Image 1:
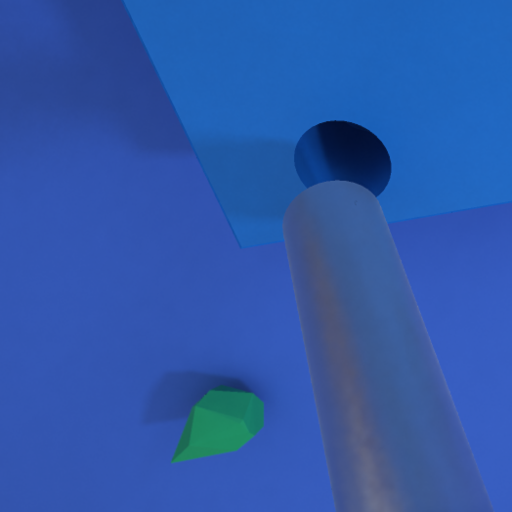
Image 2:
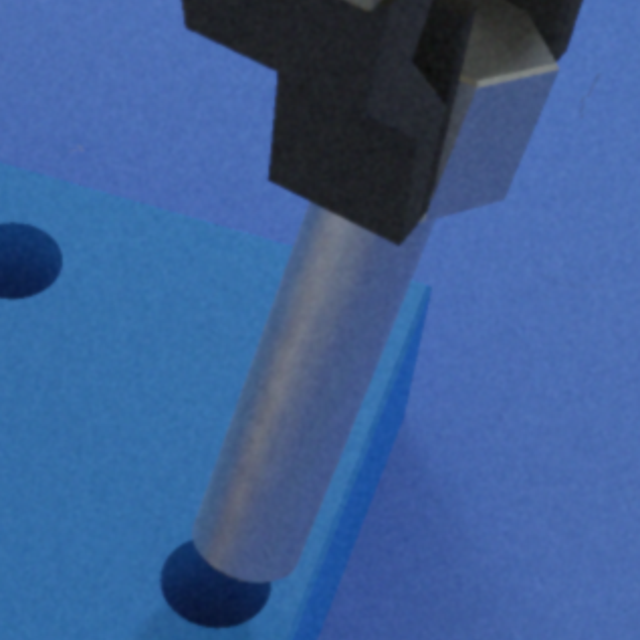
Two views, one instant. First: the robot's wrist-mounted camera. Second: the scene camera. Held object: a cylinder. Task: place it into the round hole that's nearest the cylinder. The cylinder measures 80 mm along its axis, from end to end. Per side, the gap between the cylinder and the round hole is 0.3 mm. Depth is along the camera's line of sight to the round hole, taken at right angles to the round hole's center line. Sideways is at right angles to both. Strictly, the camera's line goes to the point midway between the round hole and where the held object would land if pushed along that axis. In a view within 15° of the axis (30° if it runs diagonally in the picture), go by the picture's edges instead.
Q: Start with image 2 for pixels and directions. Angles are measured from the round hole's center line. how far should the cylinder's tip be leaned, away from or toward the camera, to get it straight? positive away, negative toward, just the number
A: +17°
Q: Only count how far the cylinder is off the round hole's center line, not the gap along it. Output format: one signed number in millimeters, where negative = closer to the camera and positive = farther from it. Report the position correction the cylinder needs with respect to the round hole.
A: 1.6
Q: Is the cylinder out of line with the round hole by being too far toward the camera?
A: Yes
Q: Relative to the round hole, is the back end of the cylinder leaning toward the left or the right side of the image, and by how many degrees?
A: Toward the right side, 11 degrees
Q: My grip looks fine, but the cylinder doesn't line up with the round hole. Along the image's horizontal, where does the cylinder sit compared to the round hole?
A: To the right of it.
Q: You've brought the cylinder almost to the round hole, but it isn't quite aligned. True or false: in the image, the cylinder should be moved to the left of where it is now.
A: True
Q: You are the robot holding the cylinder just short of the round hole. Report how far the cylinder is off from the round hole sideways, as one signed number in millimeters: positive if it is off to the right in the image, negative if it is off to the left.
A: +3.1 mm
